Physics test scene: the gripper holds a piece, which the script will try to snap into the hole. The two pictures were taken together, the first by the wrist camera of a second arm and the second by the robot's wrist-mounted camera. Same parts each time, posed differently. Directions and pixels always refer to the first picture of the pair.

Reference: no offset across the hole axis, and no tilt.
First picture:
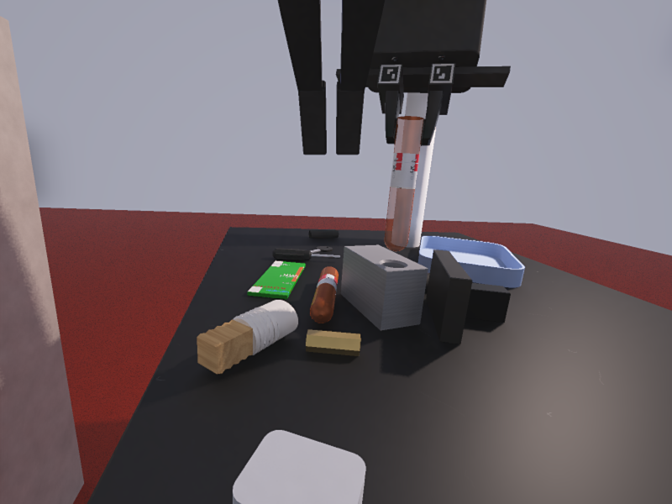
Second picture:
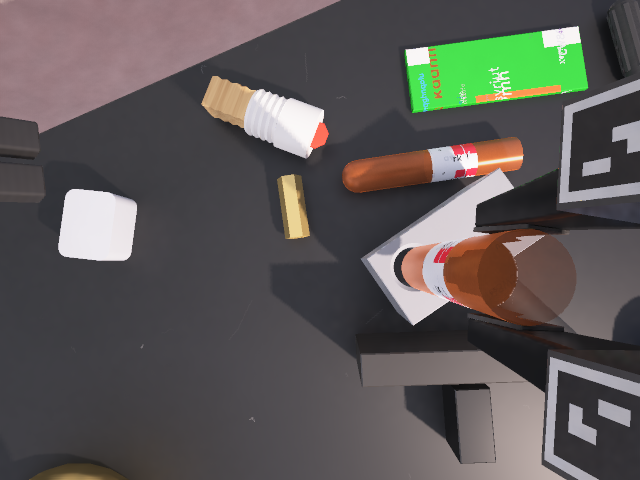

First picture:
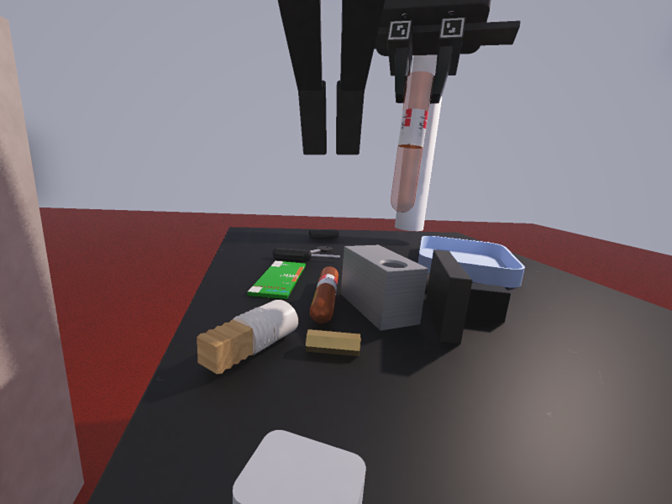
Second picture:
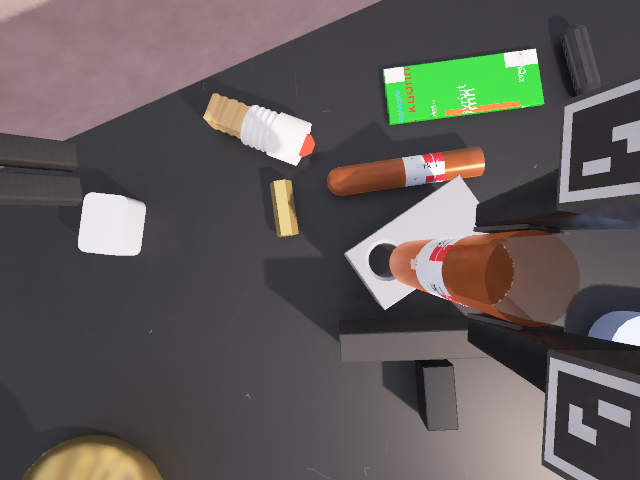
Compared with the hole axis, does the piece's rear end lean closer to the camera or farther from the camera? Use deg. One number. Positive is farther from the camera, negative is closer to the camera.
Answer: 4
